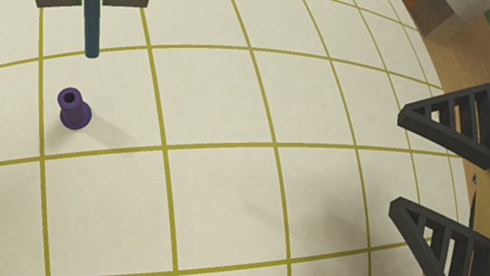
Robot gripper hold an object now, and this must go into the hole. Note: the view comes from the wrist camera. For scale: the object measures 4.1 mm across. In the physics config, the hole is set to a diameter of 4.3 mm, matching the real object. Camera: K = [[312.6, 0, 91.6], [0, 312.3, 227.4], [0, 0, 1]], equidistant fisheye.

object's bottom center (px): (92, 54)
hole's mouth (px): (69, 97)
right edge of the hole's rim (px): (75, 96)
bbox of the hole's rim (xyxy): [63, 92, 75, 103]
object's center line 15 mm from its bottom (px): (92, 10)
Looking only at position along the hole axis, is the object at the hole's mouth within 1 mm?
no
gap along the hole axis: 25 mm
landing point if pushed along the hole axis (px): (99, 93)
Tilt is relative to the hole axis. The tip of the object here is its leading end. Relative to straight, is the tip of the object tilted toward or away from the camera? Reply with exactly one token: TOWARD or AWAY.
TOWARD
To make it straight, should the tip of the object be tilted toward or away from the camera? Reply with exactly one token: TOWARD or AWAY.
AWAY
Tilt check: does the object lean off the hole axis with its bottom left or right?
left
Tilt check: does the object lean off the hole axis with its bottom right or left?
left
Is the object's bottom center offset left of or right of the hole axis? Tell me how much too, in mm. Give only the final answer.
right, 11 mm
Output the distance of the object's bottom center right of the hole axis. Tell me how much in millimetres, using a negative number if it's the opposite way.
11
